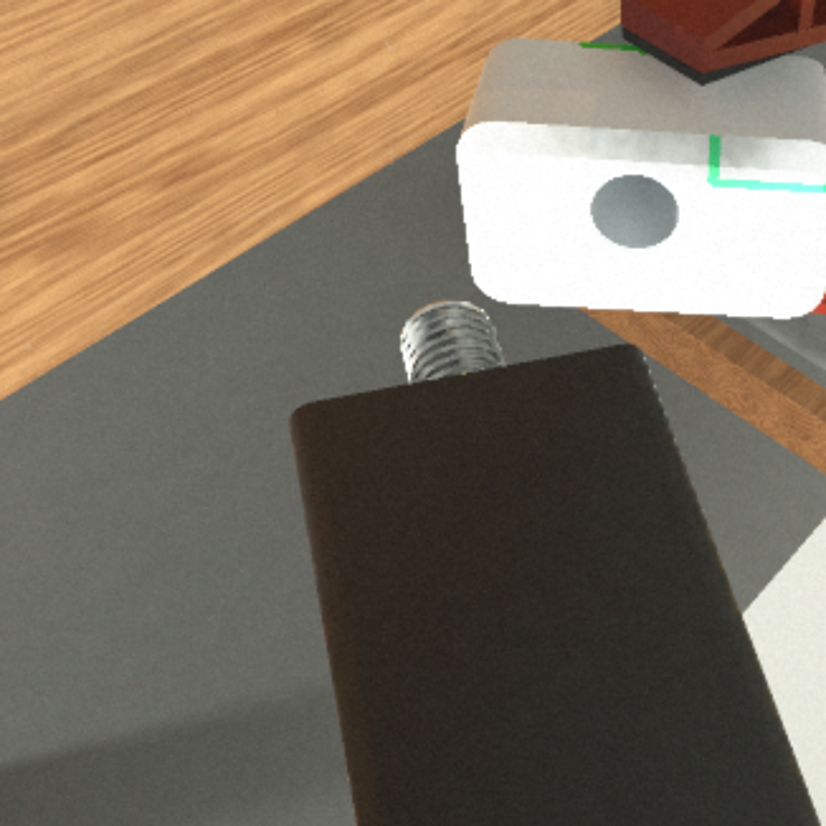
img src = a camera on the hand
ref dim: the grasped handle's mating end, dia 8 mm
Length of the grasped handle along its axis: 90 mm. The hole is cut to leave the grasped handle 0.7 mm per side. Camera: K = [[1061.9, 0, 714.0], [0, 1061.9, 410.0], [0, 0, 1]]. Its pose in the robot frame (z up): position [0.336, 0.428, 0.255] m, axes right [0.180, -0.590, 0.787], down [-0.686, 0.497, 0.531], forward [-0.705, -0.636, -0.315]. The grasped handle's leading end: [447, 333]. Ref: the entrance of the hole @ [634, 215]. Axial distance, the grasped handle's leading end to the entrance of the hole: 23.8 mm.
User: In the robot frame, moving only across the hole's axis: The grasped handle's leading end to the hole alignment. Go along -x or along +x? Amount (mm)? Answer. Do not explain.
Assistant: -x, 1.8 mm
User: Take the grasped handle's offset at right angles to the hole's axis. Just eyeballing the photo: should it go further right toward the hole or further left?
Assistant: It should go further right.
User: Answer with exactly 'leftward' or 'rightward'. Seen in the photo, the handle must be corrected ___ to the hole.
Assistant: rightward
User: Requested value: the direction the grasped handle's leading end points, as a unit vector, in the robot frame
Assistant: [-0.04, -0.55, -0.83]
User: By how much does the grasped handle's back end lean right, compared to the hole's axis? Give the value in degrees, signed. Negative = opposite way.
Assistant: 19.7
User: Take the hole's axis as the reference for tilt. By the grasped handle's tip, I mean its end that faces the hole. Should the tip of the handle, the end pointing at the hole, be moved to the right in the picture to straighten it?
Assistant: Yes
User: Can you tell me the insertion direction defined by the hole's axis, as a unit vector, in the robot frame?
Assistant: [0.00, -0.80, -0.59]
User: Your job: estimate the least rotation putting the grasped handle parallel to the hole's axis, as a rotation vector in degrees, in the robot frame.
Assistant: [-20, -1, 2]
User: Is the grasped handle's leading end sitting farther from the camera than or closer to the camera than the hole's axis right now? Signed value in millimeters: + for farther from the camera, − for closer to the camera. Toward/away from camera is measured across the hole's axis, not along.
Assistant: -0.7
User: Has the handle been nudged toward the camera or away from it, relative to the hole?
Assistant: Toward it
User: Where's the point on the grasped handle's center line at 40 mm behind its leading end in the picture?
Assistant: [558, 750]
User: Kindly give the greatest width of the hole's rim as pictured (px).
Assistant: 90 px
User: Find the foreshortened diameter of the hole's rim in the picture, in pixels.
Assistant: 73 px
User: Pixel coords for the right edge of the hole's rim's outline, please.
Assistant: [678, 224]
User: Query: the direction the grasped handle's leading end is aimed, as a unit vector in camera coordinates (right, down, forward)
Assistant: [-0.33, -0.69, 0.64]
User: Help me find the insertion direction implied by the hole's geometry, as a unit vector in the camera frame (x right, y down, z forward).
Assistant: [0.01, -0.72, 0.70]
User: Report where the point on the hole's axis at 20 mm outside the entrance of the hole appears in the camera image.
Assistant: [621, 343]
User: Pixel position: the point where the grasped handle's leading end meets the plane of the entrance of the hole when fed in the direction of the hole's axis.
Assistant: [490, 177]
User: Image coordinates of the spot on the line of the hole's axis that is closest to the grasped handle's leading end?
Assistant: [618, 372]
